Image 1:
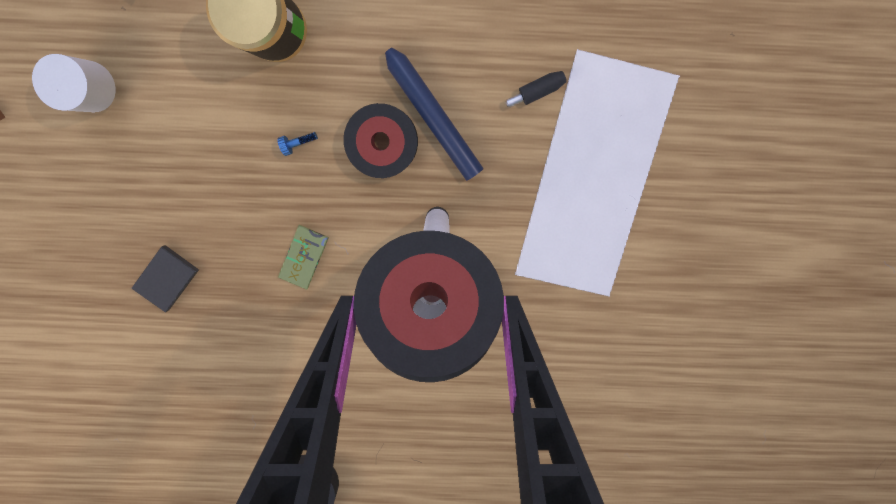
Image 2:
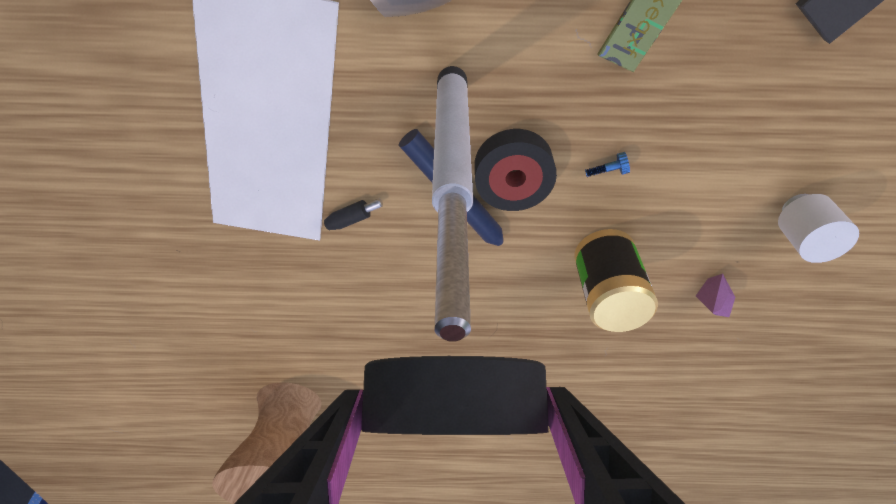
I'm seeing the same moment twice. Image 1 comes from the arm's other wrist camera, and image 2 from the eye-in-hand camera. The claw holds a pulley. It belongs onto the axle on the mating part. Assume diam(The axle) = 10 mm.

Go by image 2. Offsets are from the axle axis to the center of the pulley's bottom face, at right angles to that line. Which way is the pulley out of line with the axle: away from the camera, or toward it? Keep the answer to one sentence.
It is out of line toward the camera.
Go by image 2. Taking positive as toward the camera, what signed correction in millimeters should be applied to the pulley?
-2.8 mm
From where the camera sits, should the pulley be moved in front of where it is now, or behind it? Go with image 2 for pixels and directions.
behind
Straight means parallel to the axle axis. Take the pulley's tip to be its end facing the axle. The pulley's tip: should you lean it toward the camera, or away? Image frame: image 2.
away
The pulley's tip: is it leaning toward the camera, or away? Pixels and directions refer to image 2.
toward
